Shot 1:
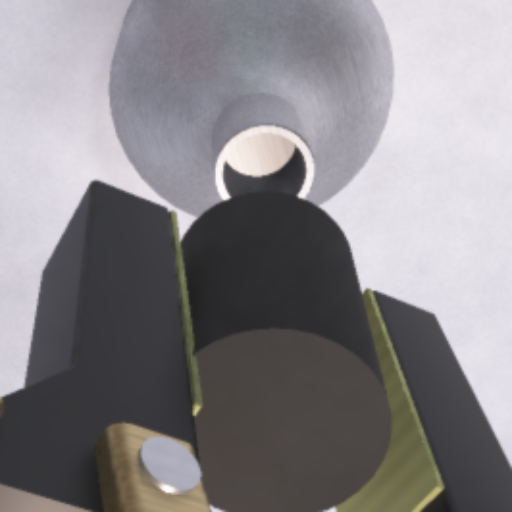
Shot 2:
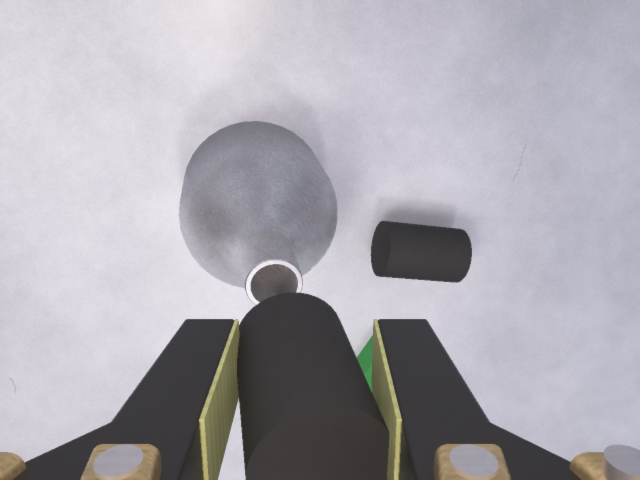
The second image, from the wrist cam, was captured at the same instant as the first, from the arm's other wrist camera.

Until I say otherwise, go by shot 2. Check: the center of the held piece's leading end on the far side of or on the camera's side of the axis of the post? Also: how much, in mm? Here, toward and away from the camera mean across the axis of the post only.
camera's side, 3 mm

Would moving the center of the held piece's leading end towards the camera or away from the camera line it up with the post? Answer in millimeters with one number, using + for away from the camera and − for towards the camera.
+3

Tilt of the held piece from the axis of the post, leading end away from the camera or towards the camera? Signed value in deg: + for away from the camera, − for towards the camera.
+2

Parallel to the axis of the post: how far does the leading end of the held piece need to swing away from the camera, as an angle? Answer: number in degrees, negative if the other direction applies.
-2

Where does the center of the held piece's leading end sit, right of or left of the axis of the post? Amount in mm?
right, 1 mm

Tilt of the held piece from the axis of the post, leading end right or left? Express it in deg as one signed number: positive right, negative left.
-1

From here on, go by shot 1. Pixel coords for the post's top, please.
(264, 173)

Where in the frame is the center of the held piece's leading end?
(262, 273)

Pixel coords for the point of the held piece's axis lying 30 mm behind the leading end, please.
(271, 427)

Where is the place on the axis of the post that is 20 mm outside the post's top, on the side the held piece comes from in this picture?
(274, 230)

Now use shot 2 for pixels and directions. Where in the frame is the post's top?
(274, 285)

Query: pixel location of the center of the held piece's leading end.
(289, 339)

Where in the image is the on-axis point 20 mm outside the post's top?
(284, 335)

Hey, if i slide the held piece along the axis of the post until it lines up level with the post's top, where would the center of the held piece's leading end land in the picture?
(275, 272)

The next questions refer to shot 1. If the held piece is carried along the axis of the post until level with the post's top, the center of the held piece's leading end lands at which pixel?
(250, 193)

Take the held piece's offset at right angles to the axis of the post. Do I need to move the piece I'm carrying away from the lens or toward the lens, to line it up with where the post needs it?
I need to move it toward the lens.
